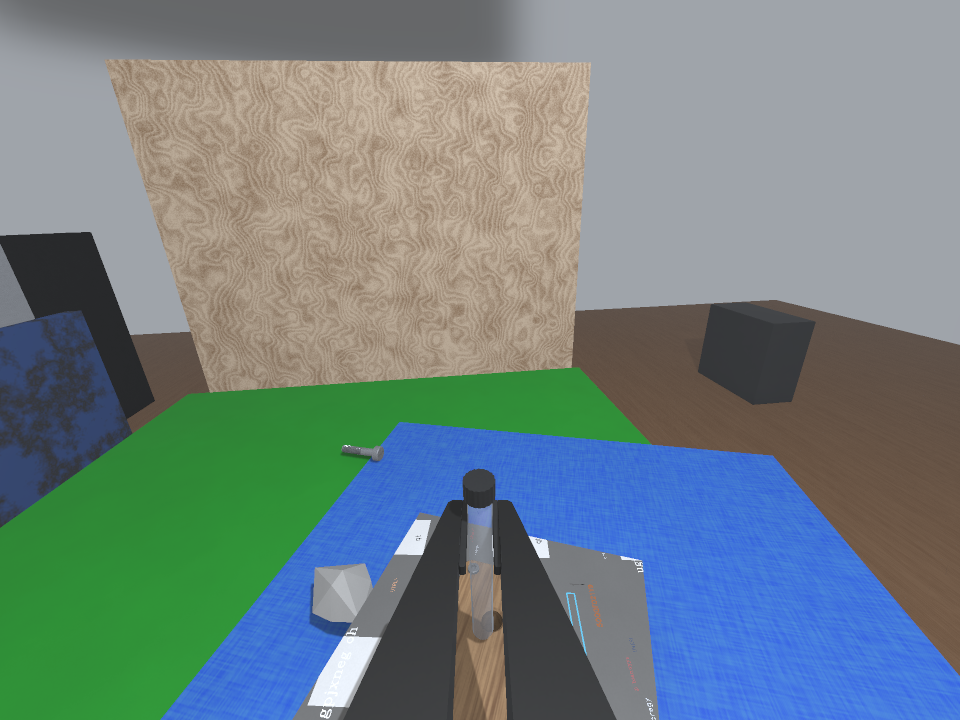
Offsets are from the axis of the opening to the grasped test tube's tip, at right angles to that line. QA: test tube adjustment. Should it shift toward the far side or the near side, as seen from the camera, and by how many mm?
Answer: Far side, 6.2 mm
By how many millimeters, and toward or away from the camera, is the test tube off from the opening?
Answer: 6.2 mm toward the camera.
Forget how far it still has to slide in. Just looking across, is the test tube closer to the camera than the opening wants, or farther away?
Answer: closer
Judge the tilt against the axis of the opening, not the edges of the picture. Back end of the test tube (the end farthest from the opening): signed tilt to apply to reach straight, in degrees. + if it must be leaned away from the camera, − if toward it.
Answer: 3.8°
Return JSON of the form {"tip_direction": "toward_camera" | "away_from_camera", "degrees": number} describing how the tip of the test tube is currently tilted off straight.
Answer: {"tip_direction": "away_from_camera", "degrees": 3.8}
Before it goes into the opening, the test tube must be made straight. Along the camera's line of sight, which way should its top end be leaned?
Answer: Away from the camera
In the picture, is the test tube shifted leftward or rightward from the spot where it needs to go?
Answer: It's shifted leftward.
